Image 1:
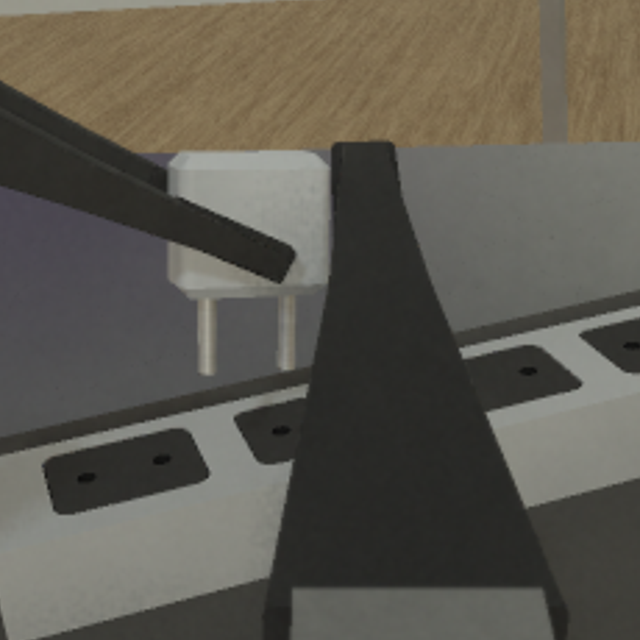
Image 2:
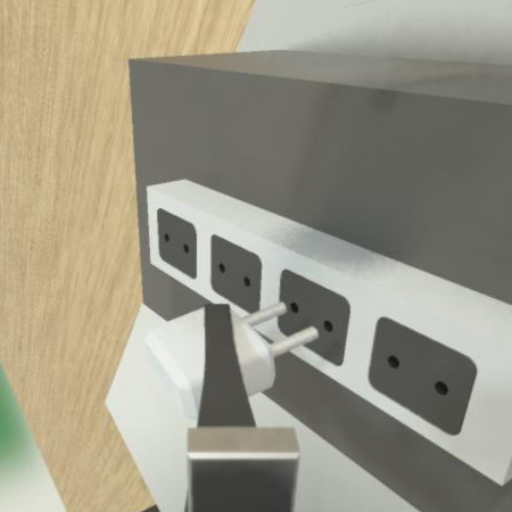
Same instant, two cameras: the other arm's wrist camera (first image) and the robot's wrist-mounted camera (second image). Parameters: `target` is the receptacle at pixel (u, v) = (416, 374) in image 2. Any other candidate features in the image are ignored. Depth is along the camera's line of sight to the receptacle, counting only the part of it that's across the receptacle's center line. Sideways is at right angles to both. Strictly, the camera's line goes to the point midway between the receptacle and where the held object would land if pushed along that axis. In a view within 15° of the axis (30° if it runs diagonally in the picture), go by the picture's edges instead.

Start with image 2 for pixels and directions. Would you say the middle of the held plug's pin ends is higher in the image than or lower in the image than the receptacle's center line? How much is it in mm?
higher, 33.1 mm

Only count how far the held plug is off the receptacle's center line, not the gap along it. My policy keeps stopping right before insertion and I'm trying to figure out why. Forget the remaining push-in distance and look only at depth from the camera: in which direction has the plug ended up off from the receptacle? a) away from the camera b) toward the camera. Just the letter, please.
a

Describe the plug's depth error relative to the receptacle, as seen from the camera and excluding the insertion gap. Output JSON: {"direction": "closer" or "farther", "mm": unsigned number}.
{"direction": "farther", "mm": 10.5}

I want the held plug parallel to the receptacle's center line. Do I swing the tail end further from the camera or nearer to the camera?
nearer

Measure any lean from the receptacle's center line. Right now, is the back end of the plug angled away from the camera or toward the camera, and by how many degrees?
Away from the camera, 14 degrees
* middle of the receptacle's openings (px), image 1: (124, 468)
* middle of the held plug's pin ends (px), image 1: (247, 372)
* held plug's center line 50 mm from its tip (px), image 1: (248, 156)
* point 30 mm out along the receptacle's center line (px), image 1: (104, 360)
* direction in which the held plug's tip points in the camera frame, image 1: [-0.01, 0.98, 0.21]
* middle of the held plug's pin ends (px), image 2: (299, 319)
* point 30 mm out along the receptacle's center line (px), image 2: (356, 406)
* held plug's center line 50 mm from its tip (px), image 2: (166, 375)
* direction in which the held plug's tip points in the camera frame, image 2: [0.90, -0.36, 0.26]
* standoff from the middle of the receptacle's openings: 26.7 mm
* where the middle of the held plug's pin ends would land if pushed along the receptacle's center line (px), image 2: (352, 298)
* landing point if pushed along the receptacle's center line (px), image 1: (260, 470)
